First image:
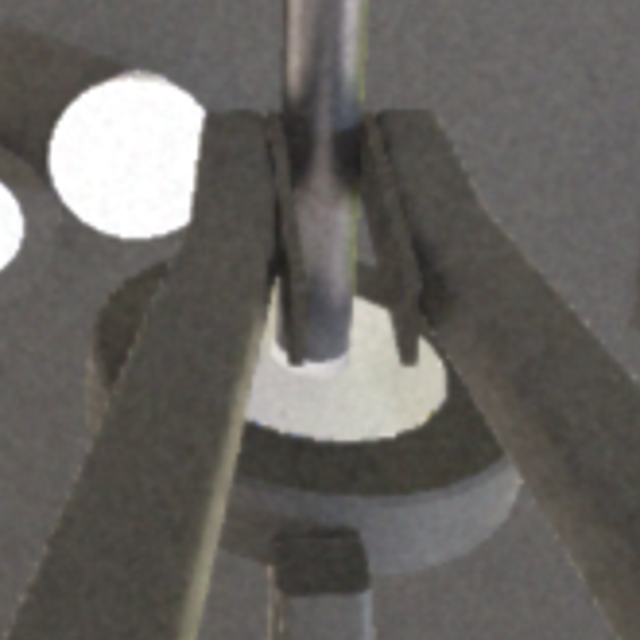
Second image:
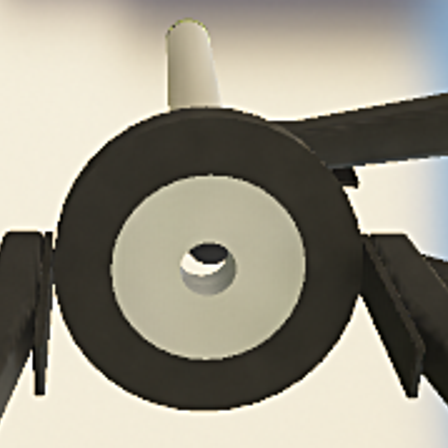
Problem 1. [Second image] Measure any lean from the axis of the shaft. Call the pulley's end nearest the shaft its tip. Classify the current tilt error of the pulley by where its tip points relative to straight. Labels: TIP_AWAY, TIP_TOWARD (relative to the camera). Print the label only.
TIP_AWAY

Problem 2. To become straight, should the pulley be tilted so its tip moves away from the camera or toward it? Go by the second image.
It should be tilted so its tip moves toward the camera.

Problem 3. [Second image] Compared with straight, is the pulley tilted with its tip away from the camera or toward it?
It's tilted with its tip away from the camera.

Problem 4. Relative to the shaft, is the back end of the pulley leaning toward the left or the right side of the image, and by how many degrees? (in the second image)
Toward the right side, 5 degrees

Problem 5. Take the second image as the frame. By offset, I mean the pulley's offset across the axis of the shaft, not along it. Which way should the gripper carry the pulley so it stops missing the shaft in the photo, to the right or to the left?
It should carry it to the right.

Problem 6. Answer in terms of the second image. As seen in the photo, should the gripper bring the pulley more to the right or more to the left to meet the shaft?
It should bring it more to the right.

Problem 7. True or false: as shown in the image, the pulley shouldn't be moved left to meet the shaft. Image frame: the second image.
True
